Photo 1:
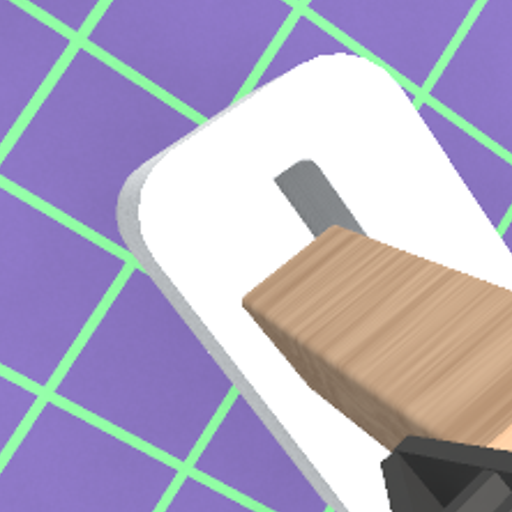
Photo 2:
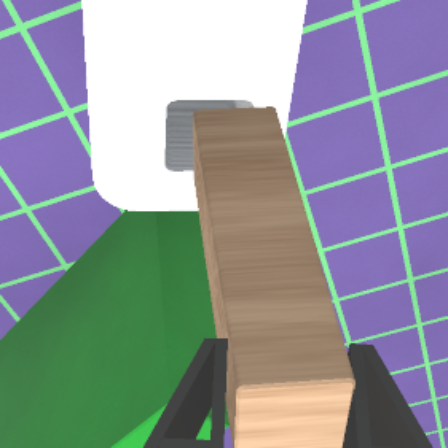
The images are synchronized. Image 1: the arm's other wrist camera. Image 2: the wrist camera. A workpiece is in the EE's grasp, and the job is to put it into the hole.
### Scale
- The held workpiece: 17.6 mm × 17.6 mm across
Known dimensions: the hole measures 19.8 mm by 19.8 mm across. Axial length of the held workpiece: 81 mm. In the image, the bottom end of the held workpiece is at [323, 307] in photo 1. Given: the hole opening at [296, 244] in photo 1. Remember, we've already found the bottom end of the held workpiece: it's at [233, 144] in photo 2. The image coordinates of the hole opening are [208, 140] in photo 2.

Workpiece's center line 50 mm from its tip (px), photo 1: [461, 387]
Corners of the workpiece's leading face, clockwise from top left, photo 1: [241, 300], [334, 226], [401, 314], [313, 388]
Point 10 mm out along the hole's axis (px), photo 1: [310, 246]
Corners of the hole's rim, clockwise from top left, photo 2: [167, 103], [255, 103], [246, 173], [165, 174]
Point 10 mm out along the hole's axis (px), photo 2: [212, 168]
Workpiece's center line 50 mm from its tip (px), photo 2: [265, 294]
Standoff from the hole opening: 11.8 mm
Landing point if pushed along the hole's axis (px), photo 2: [228, 111]
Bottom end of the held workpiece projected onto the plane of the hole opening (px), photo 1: [306, 302]
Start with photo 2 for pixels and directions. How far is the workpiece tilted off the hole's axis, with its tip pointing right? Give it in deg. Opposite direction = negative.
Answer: -1
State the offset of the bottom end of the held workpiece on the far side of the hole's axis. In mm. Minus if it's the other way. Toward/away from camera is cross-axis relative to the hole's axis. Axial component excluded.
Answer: -7.0
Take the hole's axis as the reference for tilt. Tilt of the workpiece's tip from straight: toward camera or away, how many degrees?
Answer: Away, 7°
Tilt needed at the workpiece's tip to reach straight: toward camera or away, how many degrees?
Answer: Toward, 7°
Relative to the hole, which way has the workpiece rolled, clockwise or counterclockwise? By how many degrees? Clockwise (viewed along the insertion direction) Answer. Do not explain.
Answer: Counterclockwise, 3°
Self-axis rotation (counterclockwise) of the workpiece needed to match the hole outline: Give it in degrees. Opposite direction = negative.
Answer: -3
